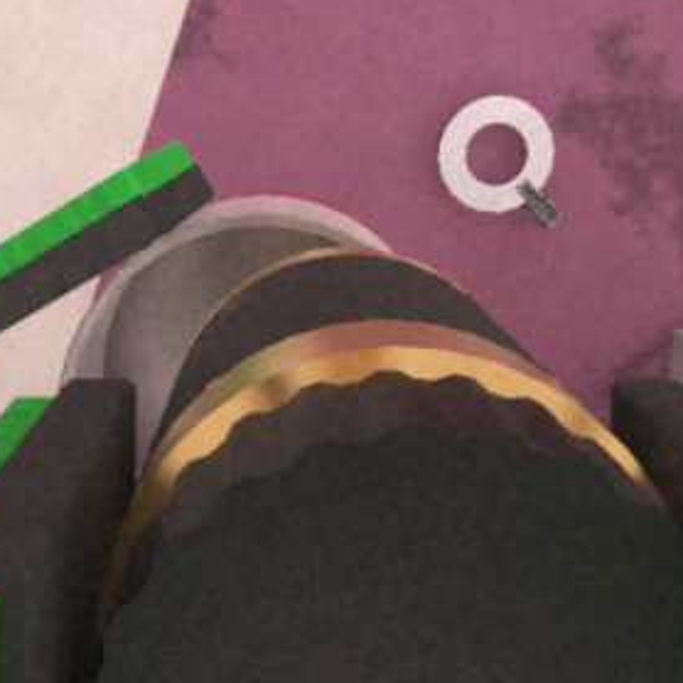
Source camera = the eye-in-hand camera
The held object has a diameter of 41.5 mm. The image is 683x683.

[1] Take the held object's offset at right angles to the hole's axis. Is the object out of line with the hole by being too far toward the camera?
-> Yes

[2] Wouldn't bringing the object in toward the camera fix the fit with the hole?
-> No

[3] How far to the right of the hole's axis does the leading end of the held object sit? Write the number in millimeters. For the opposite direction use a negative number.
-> 10.4
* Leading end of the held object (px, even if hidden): (346, 418)
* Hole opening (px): (261, 419)
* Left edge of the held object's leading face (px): (190, 428)
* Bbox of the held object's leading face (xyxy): [190, 262, 501, 574]
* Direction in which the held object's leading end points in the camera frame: [0.00, 0.01, 1.00]
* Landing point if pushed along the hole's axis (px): (342, 400)
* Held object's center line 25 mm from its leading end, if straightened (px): (362, 497)
